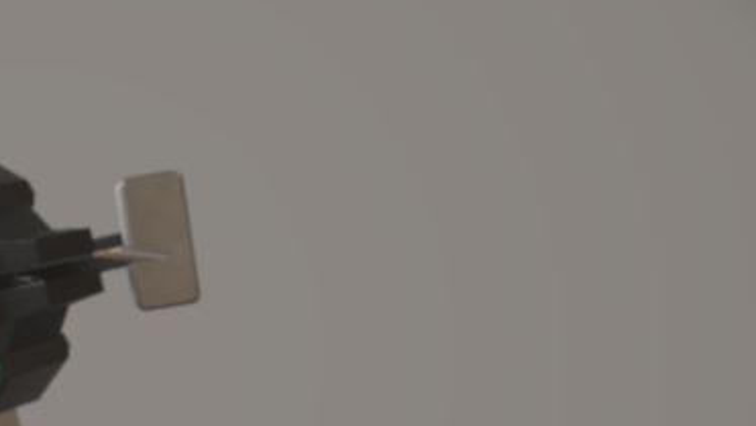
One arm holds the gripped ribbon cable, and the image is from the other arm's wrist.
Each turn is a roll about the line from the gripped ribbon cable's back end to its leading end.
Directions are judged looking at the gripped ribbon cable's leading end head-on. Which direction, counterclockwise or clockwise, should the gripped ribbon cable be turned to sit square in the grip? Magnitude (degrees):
15 degrees counterclockwise
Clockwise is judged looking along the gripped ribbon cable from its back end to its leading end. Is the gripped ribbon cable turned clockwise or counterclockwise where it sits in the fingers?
counterclockwise
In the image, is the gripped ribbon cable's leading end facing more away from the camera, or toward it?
toward
